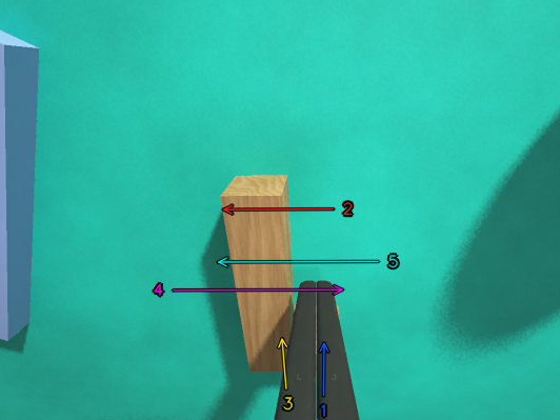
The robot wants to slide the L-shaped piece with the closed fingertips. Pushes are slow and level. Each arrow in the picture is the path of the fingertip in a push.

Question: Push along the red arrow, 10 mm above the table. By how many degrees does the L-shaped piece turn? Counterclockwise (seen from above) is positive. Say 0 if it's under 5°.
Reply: 28
